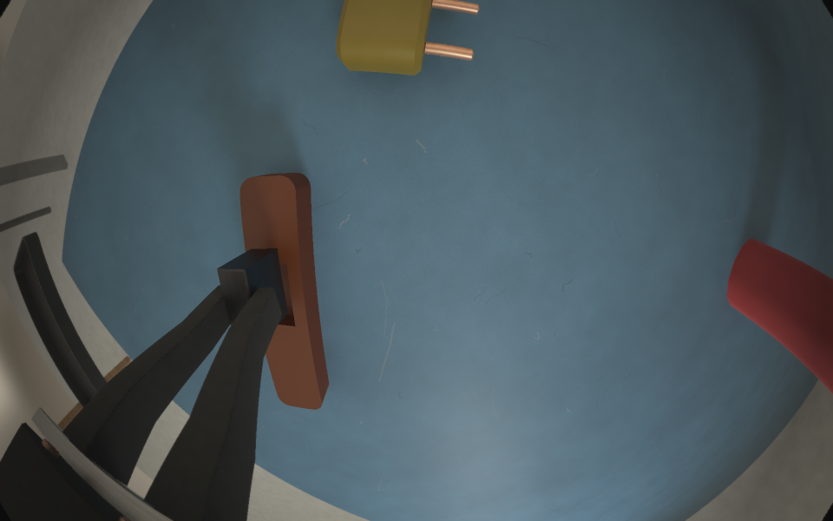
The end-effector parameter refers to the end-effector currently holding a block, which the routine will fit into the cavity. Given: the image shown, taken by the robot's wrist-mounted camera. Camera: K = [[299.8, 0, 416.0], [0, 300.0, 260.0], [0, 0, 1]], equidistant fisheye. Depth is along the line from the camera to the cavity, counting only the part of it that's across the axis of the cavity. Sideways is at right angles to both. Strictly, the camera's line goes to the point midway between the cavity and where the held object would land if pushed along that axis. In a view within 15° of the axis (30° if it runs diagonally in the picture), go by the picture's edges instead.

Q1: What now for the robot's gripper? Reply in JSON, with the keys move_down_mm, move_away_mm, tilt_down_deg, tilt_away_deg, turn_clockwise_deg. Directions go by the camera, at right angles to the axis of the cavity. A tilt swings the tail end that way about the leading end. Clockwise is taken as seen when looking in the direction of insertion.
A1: {"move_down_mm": 5.8, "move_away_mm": 5.8, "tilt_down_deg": 2, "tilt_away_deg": -1, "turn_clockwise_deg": 3}
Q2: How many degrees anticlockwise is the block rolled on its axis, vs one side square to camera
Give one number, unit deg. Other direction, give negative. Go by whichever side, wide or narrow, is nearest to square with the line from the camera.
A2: -34
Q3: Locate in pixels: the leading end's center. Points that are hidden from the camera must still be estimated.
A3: (270, 280)
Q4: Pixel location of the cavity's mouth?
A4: (276, 295)
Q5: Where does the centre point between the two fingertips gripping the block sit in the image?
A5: (248, 299)
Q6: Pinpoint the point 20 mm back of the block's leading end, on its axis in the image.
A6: (242, 304)
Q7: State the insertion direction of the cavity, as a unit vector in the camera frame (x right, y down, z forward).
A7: [0.01, -0.33, 0.94]
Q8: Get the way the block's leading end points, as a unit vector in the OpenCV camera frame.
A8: [0.04, -0.32, 0.95]
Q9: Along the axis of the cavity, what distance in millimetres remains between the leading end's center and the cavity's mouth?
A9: 4.1 mm
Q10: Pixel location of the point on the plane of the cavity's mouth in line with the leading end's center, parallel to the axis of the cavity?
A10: (274, 276)
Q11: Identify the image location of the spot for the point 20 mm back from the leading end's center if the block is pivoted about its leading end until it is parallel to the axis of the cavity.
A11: (244, 305)
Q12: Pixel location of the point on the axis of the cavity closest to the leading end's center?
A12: (272, 300)
